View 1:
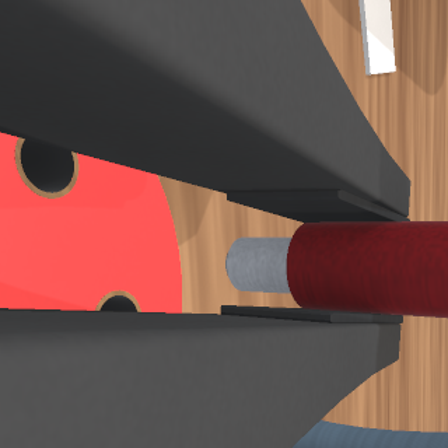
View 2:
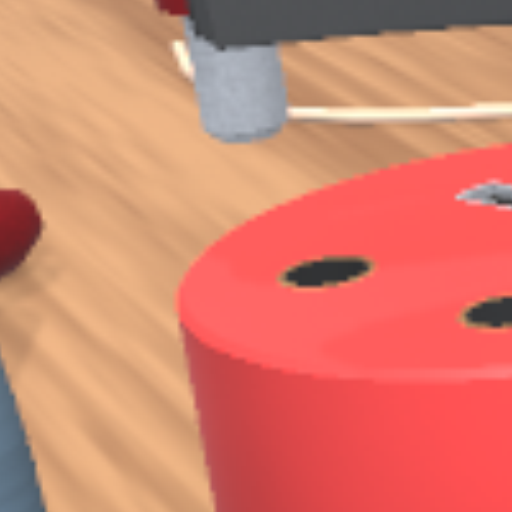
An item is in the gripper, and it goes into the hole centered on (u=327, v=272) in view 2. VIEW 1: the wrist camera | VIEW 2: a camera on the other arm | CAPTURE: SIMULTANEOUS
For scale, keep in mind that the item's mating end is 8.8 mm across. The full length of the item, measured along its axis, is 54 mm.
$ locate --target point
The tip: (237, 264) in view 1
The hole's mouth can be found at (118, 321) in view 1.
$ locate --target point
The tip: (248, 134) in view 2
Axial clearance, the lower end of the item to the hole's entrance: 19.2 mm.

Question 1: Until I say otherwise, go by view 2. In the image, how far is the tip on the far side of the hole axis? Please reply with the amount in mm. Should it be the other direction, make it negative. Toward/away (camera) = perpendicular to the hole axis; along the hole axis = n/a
-11.6

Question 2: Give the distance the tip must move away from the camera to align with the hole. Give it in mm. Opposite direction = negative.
+11.6

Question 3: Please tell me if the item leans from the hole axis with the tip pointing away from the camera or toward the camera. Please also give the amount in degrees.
0°
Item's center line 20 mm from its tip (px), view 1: (343, 267)
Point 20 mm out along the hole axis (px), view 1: (210, 330)
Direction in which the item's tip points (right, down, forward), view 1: [-0.89, -0.07, 0.46]
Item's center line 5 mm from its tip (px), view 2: (240, 85)
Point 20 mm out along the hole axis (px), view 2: (296, 90)
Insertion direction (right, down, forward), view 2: [0.09, 0.91, 0.41]
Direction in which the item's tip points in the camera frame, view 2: [0.09, 0.90, 0.42]
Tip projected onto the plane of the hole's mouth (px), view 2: (279, 313)
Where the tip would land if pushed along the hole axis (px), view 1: (150, 261)
